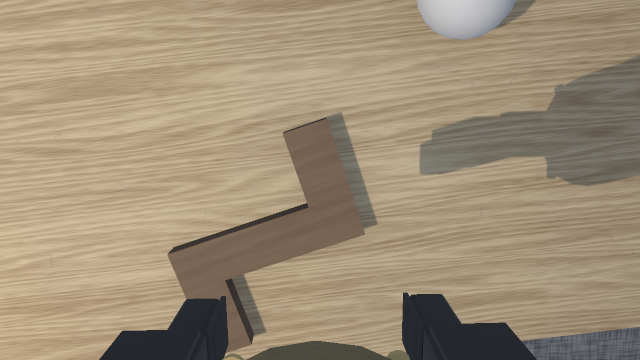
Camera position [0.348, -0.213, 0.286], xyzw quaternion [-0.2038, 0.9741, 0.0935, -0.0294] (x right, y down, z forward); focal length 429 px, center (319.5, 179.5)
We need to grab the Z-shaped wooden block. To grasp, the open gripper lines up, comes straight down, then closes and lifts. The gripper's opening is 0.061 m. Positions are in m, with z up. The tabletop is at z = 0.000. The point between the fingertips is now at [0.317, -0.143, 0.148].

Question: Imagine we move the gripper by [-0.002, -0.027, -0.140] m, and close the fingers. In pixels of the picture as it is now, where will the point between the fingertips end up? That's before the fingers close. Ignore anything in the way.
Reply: [331, 176]

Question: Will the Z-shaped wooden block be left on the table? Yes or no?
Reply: No
